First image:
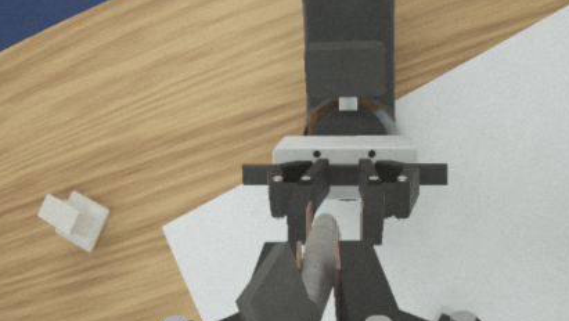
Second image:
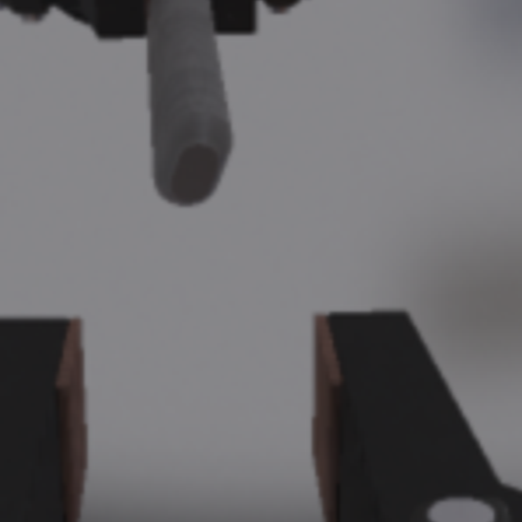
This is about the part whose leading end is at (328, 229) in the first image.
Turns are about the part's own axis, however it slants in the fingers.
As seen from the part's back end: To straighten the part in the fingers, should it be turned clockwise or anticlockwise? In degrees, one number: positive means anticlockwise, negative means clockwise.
-18.9
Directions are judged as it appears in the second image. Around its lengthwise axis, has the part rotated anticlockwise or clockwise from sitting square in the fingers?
Clockwise
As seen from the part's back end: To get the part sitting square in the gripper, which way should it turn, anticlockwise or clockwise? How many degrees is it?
18.9 deg clockwise
